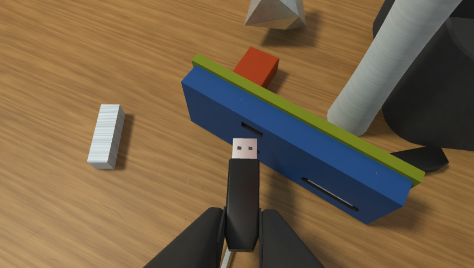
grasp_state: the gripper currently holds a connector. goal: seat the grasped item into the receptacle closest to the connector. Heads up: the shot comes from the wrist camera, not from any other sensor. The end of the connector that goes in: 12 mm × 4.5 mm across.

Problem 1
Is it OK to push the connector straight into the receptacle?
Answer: No. Tilt the connector's tail end 28° left and 11° away from the camera, pivoting on its tip. Turn it 3° clockwise, as seen from its tail end. Then slide it straight in.
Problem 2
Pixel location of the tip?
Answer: [245, 140]
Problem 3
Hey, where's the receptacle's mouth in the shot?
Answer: [252, 129]
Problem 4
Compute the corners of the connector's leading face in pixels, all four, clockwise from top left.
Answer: [233, 137], [257, 138], [257, 142], [233, 142]
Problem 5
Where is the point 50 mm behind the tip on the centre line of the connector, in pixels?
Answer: [241, 246]
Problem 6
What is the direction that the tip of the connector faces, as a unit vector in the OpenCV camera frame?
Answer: [0.04, -0.85, 0.52]
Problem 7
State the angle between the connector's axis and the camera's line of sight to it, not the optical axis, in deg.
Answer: 61°
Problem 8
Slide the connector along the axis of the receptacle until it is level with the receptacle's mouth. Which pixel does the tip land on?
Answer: [252, 129]
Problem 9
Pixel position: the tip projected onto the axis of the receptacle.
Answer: [244, 140]
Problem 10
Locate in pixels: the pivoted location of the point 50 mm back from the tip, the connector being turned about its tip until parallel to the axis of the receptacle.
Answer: [183, 227]
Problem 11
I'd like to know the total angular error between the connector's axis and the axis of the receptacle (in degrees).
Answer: 30°
